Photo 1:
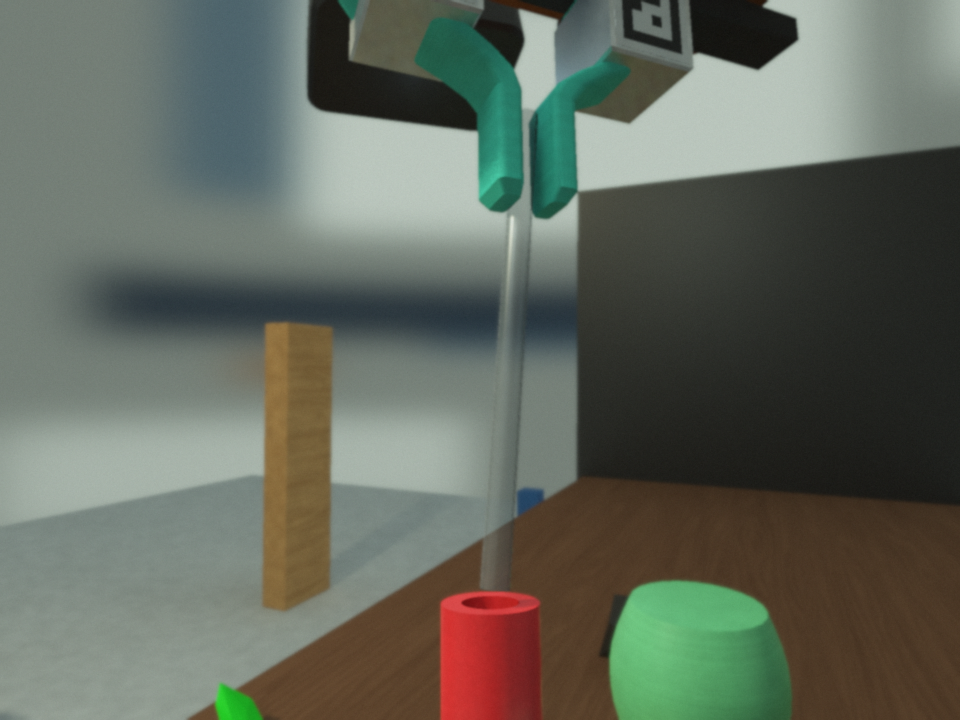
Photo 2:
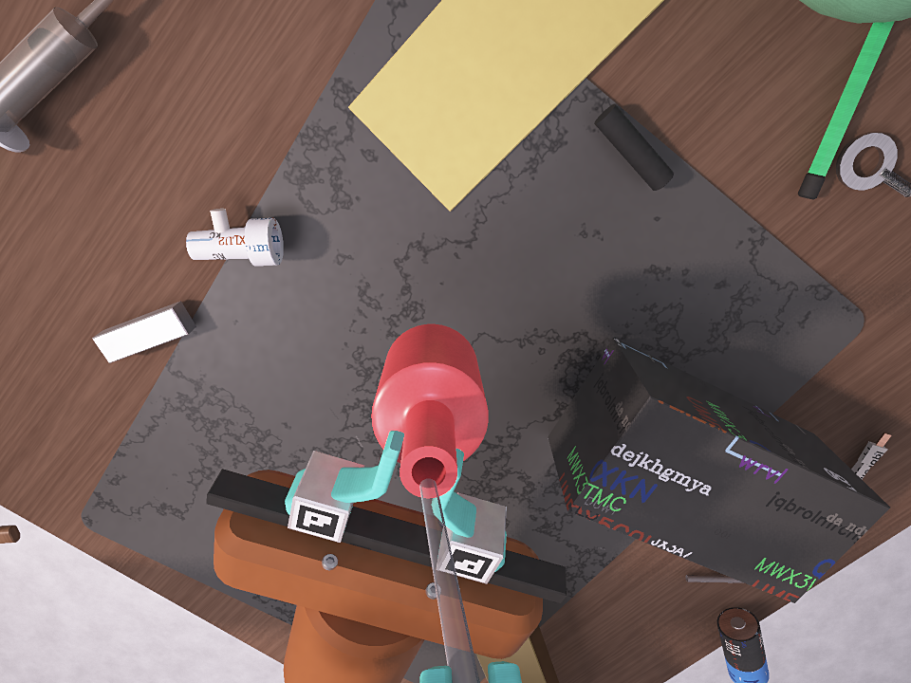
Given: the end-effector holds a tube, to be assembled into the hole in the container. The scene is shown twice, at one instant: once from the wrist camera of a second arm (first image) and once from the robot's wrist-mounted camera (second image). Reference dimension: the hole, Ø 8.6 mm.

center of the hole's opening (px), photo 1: [490, 602]
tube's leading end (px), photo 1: [495, 589]
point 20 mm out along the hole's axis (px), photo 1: [488, 464]
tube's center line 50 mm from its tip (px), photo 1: [516, 264]
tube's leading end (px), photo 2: [428, 486]
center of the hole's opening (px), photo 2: [428, 472]
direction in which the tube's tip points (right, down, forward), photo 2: [-0.13, -0.23, 0.96]
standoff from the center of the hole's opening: 2.3 mm
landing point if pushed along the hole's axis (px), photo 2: [428, 481]
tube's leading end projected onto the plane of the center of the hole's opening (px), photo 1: [495, 606]
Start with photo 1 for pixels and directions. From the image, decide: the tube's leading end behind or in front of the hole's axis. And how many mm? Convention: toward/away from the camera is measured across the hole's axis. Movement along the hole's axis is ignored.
in front, 2.4 mm
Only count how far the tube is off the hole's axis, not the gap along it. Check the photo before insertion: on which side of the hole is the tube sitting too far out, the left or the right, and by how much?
The right, 0.7 mm
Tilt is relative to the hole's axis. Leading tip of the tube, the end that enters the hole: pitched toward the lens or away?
Toward the lens
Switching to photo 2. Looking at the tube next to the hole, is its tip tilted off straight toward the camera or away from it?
Its tip is tilted off away from the camera.
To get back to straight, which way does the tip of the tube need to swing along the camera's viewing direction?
Toward the camera
